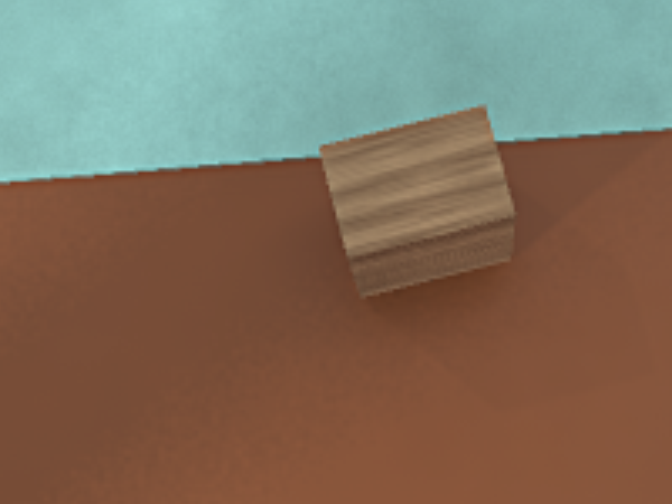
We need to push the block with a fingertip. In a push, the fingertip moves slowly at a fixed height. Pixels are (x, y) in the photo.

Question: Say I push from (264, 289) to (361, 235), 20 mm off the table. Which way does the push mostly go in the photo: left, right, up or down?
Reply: right

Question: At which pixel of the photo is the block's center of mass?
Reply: (419, 206)

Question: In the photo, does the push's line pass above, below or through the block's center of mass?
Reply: Through it

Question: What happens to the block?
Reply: It slides along with almost no turn.
